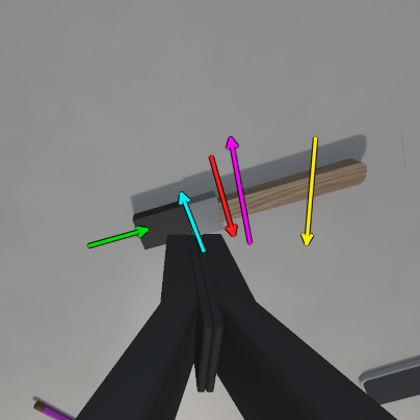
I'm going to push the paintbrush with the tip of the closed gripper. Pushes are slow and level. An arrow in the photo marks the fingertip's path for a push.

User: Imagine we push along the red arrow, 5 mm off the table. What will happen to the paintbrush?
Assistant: It slides, and turns counterclockwise by about 30° (seen from above).
